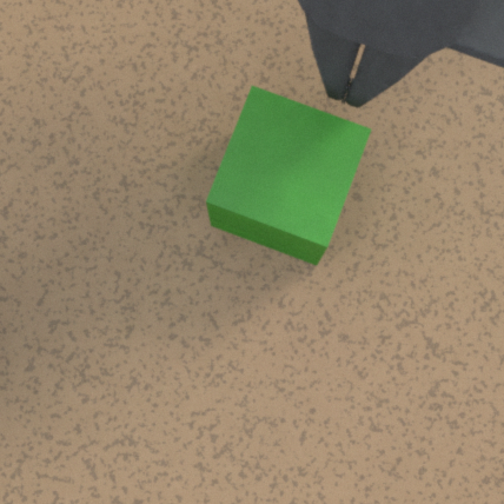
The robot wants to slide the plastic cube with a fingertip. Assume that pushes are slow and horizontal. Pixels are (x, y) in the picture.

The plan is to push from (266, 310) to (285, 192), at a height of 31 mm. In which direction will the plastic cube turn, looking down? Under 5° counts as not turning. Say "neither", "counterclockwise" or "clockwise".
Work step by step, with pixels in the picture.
In the picture, it goes mostly up.
The center of mass is at (286, 180).
The push's line passes through the center of mass.
Pushing up, through the center of mass, slides it with almost no turn.
Answer: neither
